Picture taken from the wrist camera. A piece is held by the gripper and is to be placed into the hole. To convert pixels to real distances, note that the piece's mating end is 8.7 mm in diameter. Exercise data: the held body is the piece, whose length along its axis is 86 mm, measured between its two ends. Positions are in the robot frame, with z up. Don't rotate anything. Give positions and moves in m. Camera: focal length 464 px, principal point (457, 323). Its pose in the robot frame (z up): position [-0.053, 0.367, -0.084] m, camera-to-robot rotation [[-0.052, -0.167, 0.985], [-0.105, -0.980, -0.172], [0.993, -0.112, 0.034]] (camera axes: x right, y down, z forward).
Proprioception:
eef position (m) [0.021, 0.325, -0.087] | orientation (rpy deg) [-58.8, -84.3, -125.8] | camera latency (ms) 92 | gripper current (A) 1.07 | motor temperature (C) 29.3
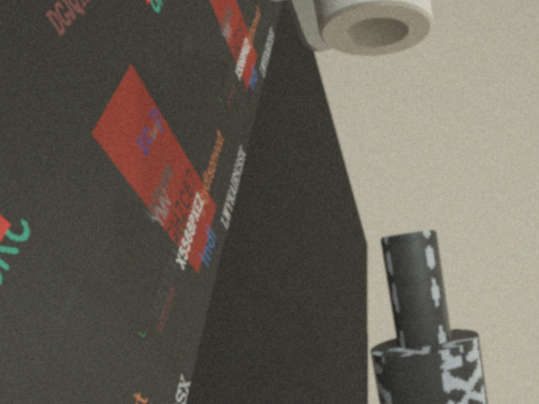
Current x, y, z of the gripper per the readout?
[0.021, 0.325, -0.087]
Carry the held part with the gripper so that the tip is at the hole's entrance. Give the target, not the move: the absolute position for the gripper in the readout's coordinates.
[0.021, 0.353, -0.088]
